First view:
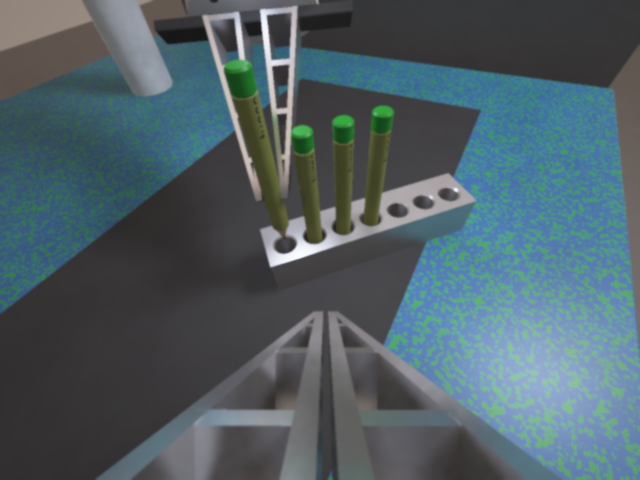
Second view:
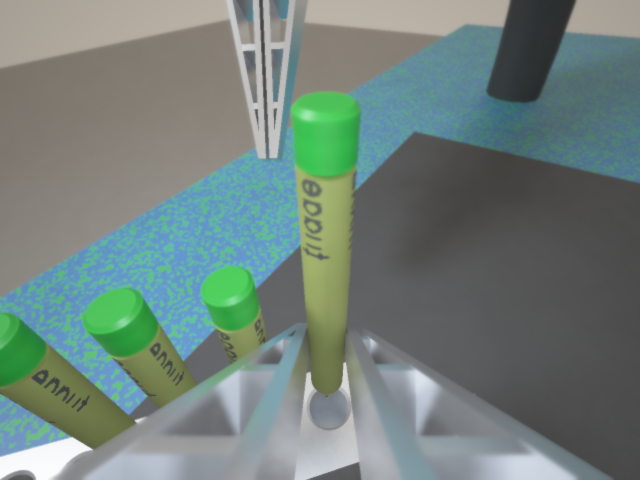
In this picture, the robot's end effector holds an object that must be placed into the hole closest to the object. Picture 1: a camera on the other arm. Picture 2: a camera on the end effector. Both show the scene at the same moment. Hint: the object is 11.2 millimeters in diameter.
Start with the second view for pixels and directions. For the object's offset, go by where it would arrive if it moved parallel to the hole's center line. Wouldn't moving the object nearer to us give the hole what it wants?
Yes
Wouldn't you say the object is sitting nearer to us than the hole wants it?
No
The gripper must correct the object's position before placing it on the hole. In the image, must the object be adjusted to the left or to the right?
To the right
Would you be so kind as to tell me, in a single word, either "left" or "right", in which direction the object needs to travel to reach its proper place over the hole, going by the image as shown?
right
